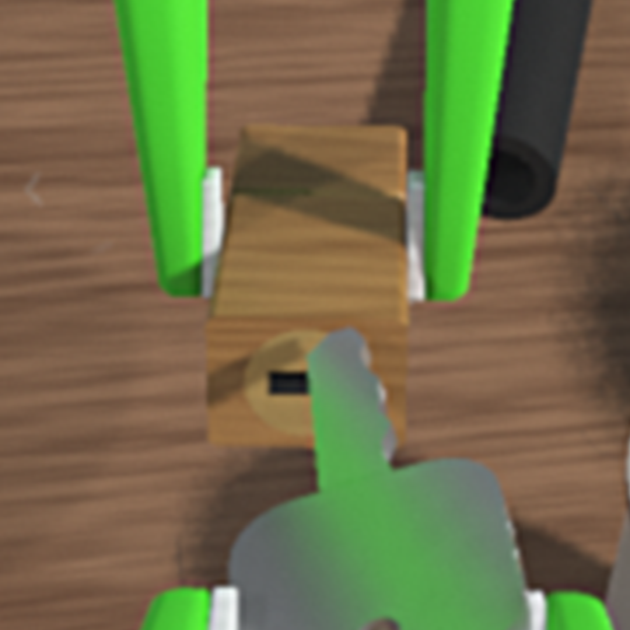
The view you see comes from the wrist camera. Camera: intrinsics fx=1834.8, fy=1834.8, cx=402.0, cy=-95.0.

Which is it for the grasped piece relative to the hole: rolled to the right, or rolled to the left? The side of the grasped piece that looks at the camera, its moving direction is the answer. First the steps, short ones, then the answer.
Across its tip, its midline runs from (332, 342) to (354, 336)
Matched to the hole, that would run from (332, 339) to (354, 338)
So it's rolled about 16° to the left
=> Left
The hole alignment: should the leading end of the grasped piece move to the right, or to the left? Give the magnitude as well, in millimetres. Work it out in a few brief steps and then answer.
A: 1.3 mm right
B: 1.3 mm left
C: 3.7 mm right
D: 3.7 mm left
Tip at (343, 339), hole at (306, 383)
Gap along the axis ≈ 3.4 mm
Pushed straight in, it lands at (344, 321)
Its miss has a component of 33.5 px to the right
Scale that way ≈ 8.98 px/mm
Offset = 33.5 / 8.98 = 3.7 mm
=> D
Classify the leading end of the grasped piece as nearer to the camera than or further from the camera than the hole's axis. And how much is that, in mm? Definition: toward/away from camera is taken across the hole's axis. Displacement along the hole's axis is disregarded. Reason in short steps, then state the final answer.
Tip at (343, 339), hole at (306, 383)
Gap along the axis ≈ 3.4 mm
Pushed straight in, it lands at (344, 321)
Its miss has a component of 63.8 px nearer to the camera
Scale that way ≈ 7.68 px/mm
Offset = 63.8 / 7.68 = 8.3 mm
=> 8.3 mm nearer
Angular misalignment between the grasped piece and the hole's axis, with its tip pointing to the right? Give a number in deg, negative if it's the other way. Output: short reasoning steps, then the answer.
Tip at (343, 339)
30 mm back along its center line: (366, 518)
If it were straight, that would be at (334, 520)
The difference has a component of 32.3 px to the right
At about 10.69 px/mm, that's 32.3 / 10.69 = 3.0 mm
Its tail end leans asin(3.0 / 30) = 6° that way, so its tip points to the left
=> -6
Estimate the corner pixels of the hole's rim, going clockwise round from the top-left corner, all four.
(267, 370), (345, 371), (345, 396), (268, 395)
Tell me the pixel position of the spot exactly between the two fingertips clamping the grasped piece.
(377, 608)
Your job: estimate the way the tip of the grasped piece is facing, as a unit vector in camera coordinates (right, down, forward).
[-0.10, -0.34, 0.94]
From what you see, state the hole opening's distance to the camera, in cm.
21.3 cm
